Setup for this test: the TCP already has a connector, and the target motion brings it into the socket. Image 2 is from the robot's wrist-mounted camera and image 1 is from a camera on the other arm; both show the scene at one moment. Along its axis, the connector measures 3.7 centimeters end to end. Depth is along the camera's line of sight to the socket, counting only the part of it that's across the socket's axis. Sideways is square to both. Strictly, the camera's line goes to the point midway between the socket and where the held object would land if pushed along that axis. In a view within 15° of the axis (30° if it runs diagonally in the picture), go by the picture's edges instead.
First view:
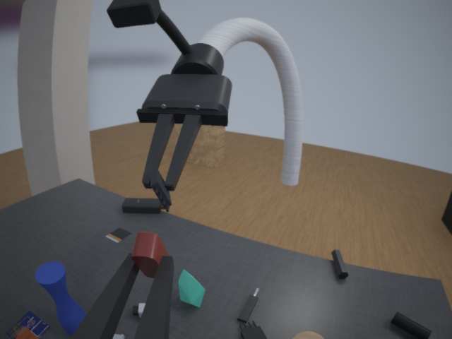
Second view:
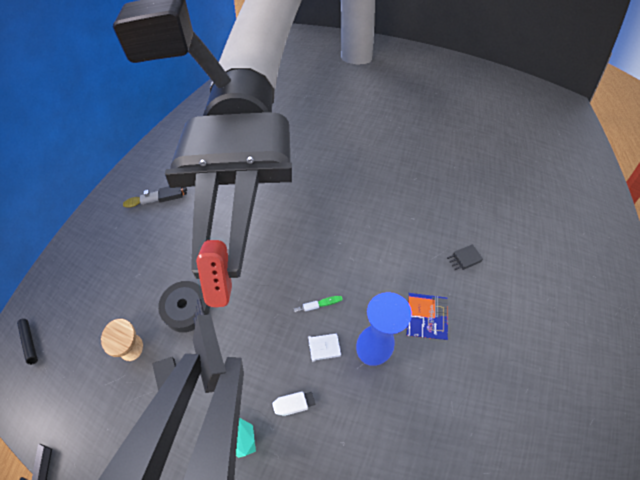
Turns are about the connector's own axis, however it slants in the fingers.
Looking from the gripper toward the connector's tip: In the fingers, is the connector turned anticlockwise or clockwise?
Clockwise
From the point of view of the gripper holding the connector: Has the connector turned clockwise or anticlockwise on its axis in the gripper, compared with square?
Clockwise
